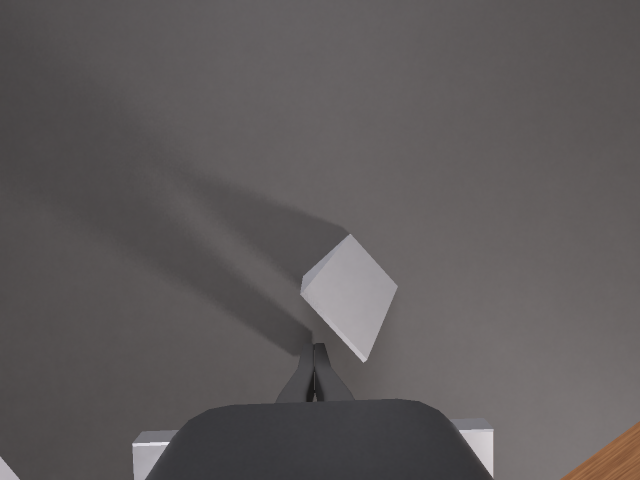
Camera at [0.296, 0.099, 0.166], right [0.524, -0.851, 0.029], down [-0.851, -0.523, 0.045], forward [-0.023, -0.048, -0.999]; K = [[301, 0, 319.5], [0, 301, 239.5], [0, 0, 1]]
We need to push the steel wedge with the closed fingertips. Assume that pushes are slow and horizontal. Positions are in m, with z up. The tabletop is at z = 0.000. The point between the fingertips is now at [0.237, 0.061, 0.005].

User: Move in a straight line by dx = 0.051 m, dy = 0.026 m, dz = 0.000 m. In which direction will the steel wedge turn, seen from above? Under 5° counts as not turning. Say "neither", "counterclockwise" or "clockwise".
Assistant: clockwise

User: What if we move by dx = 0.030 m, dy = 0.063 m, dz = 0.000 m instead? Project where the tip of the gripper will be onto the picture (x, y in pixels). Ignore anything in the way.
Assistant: [243, 249]

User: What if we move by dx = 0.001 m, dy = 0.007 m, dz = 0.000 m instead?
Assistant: [304, 348]

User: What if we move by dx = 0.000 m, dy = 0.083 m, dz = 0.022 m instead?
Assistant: [160, 284]
